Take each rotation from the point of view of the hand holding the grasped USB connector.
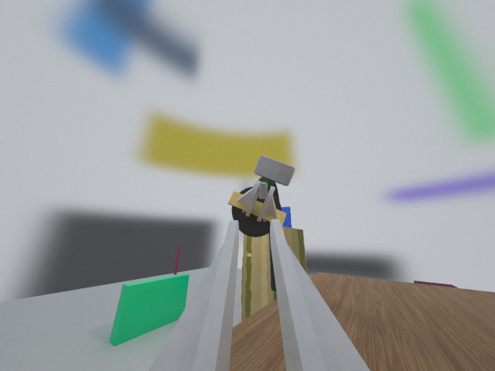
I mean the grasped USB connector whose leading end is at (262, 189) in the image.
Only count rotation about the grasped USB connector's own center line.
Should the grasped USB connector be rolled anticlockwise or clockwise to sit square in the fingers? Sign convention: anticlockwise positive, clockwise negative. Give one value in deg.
19
